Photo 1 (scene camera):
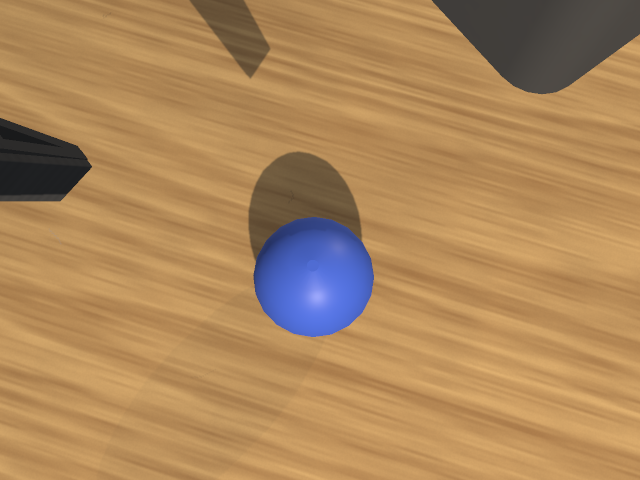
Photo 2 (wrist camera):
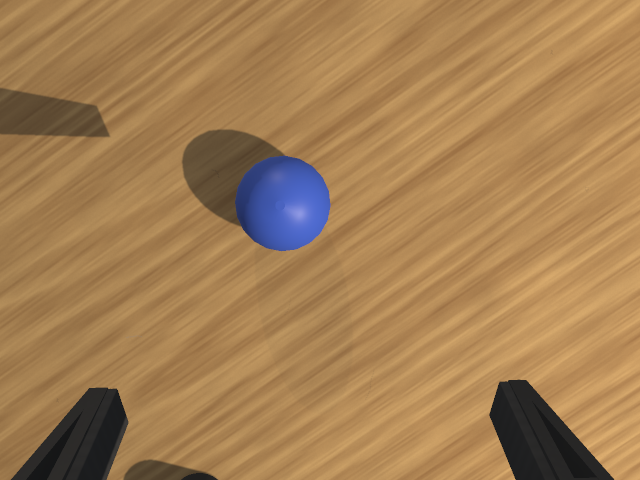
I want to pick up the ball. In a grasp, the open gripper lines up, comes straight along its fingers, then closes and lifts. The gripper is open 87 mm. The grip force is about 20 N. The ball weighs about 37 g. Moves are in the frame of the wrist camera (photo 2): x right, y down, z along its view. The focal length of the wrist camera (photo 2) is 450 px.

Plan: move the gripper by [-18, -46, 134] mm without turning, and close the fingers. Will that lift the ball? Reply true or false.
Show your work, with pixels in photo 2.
Open fingertips: [199, 226] and [363, 224]
Their height above the table: 20 mm
Way in: clear.
The fingers overlap it by 23 mm from their tips.
Width at the pads: 46 mm
Once gripped, the pads press on it about 20° from head-on.
Weight: about 37 g
Center of mass: [283, 203]
The pads can hold that.
Answer: true
